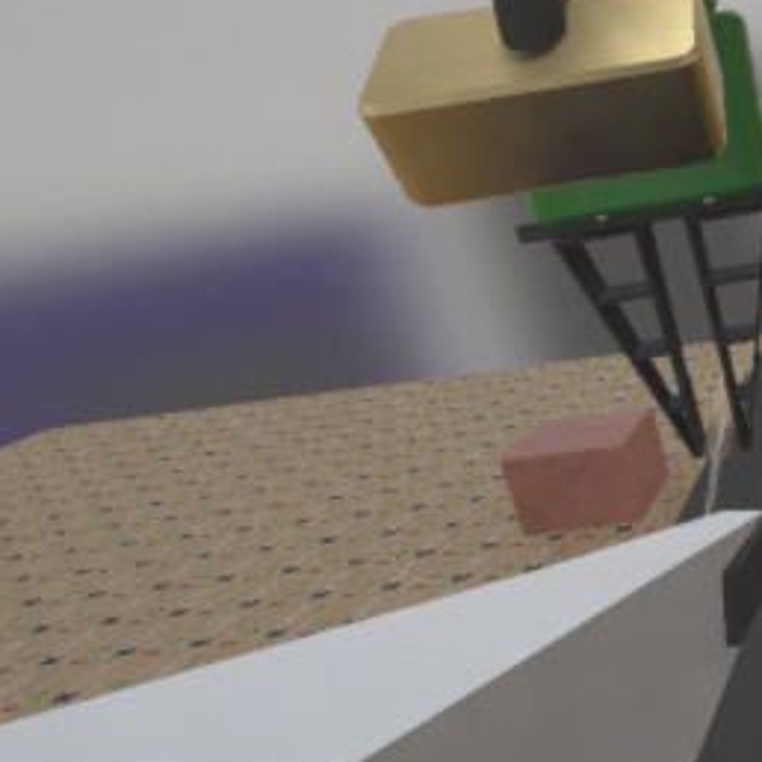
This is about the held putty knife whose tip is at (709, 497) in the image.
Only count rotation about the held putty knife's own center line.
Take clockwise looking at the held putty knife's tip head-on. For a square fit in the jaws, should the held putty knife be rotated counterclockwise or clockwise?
counterclockwise

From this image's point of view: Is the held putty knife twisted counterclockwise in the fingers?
no

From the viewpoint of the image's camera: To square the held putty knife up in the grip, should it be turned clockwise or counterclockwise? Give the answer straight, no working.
counterclockwise

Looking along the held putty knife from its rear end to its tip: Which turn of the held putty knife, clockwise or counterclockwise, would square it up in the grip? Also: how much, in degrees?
clockwise, 20°

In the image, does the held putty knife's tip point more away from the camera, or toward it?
toward
